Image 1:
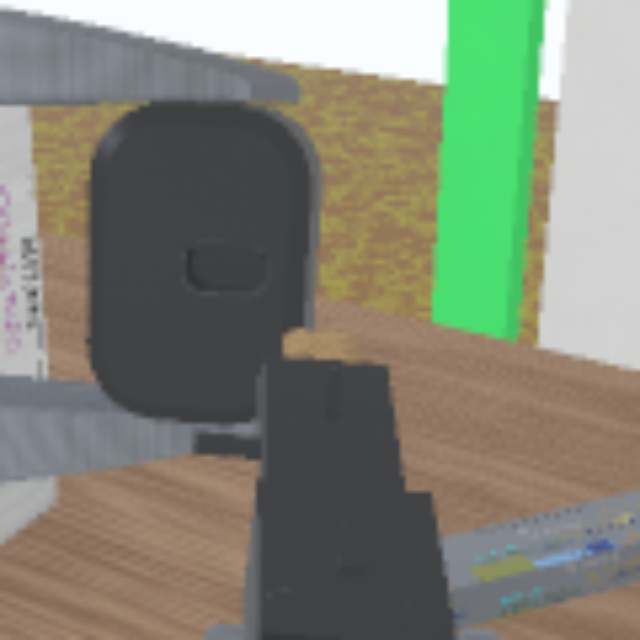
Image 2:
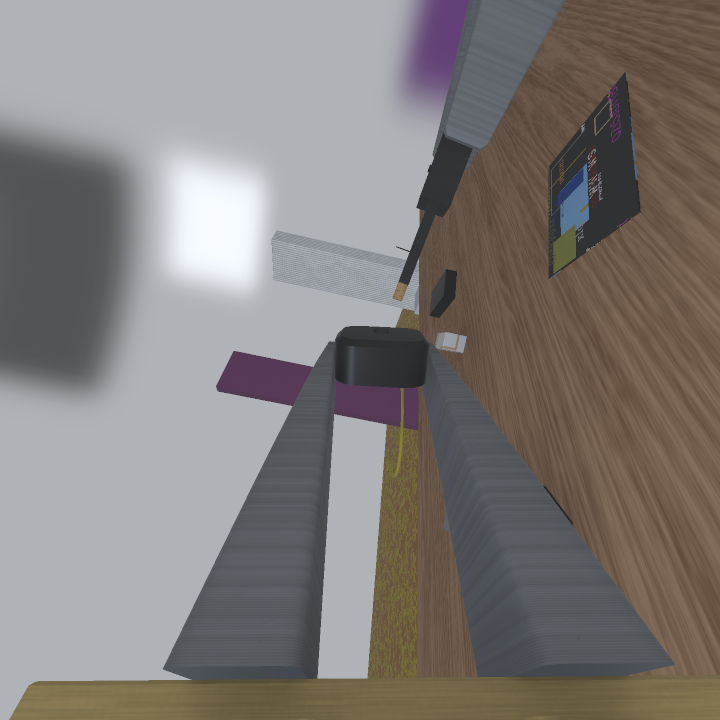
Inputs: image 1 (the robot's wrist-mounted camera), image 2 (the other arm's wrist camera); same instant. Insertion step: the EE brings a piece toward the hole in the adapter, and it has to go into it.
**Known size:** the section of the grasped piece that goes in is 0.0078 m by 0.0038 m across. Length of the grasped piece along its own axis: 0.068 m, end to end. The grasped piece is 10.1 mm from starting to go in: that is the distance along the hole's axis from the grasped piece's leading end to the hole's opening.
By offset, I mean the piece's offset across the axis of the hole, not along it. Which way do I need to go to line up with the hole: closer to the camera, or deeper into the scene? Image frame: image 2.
Closer to the camera.

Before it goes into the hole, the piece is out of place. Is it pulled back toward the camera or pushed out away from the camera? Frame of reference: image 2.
Pushed out

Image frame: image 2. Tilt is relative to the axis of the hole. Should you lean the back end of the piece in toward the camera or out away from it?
toward

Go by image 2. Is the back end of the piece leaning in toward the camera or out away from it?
away

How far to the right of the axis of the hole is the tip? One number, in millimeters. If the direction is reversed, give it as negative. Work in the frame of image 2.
5

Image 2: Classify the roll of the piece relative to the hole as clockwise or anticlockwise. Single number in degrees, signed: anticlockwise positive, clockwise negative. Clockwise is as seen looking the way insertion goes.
-4
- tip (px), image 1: [320, 347]
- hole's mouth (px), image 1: [225, 269]
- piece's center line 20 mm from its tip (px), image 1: [328, 446]
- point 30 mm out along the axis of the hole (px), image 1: [179, 305]
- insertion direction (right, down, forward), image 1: [0.12, -0.35, 0.93]
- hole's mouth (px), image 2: [381, 330]
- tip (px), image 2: [396, 299]
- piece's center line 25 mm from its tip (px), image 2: [420, 236]
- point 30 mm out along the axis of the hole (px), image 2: [386, 244]
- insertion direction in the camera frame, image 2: [-0.04, 0.94, 0.33]
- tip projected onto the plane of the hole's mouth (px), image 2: [395, 324]
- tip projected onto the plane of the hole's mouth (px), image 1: [328, 332]

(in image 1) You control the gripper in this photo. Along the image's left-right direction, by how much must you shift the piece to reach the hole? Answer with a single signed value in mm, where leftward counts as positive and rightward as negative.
+11 mm

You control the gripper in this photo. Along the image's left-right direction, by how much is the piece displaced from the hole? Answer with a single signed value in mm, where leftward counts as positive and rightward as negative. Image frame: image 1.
-11 mm
